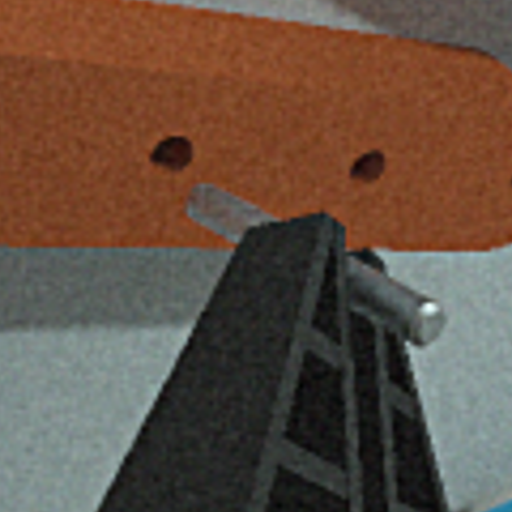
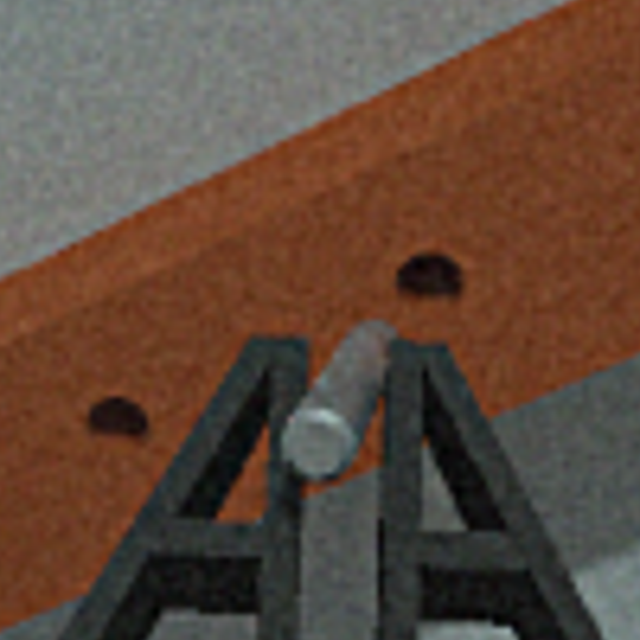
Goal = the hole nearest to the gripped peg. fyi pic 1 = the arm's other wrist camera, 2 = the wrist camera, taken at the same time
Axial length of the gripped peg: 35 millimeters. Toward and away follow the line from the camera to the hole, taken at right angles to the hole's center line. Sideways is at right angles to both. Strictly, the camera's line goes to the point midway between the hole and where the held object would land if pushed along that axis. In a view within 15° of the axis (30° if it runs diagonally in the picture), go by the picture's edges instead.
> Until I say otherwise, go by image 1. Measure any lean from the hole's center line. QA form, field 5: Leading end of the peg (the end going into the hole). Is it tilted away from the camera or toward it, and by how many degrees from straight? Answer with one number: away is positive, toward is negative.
6°
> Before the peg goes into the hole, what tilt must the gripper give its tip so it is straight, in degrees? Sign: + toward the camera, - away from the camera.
+6°
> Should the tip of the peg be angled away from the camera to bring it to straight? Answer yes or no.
no
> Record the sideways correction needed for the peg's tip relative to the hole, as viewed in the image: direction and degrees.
Right, 16°
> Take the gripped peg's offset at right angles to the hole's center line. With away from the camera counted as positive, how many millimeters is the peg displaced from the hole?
-4 mm
